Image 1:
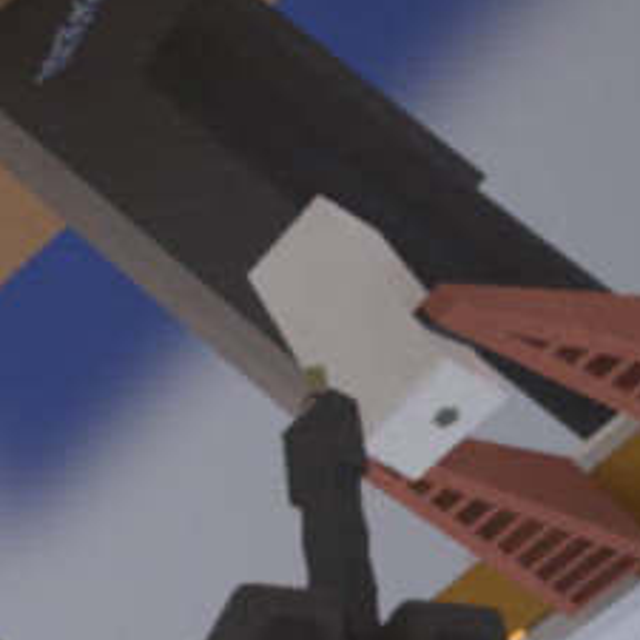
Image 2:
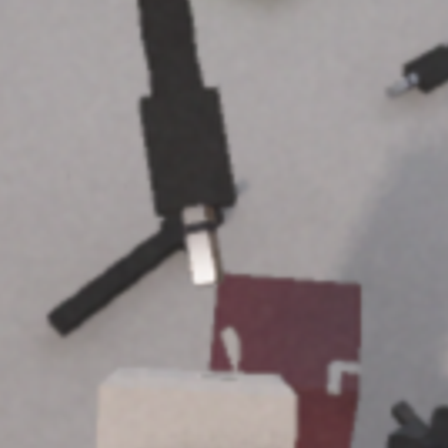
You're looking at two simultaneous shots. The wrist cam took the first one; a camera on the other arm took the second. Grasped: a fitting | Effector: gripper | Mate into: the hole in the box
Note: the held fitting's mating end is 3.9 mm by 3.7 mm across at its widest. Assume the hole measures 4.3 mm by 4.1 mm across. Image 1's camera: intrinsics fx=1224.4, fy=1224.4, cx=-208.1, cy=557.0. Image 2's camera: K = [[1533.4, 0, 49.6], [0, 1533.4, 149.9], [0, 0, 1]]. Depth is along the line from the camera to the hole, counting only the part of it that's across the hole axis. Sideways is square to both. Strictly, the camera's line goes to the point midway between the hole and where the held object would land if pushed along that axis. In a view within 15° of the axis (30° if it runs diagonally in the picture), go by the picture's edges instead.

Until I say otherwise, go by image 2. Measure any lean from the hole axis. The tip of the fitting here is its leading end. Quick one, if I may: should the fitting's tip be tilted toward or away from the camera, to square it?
Away
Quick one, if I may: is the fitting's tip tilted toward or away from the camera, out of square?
Toward
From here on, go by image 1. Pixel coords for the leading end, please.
(313, 374)
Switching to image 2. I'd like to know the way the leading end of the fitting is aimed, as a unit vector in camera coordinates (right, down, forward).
[0.13, 0.96, -0.23]
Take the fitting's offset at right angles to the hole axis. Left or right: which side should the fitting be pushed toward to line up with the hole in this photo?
right
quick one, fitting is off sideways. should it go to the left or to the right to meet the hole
to the right
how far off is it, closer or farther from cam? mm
farther, 30.9 mm
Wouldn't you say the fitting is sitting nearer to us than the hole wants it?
No
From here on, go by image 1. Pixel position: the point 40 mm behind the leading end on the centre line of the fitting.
(340, 582)
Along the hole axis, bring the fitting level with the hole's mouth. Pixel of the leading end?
(293, 341)
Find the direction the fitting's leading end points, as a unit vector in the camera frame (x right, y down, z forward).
[0.20, -0.72, 0.66]
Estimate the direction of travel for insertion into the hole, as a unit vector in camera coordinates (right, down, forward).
[-0.02, -0.66, 0.75]
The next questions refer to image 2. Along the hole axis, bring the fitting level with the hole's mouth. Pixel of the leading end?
(205, 359)
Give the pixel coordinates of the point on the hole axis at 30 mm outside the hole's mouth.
(230, 76)
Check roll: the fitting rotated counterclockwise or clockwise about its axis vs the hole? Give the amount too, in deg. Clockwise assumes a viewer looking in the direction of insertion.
Hard to tell from this view: somewhere between 7° clockwise and 26° counterclockwise. I'd look again from closer, or from another side.
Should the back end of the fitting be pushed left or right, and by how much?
Right, 11°
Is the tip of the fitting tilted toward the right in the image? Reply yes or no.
yes
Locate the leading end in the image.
(208, 284)
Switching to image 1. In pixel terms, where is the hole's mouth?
(446, 417)
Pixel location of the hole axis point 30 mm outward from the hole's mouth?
(537, 544)
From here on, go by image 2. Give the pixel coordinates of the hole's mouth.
(218, 377)
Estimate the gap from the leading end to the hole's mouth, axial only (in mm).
8.9 mm
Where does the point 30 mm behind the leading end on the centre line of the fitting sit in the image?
(170, 46)
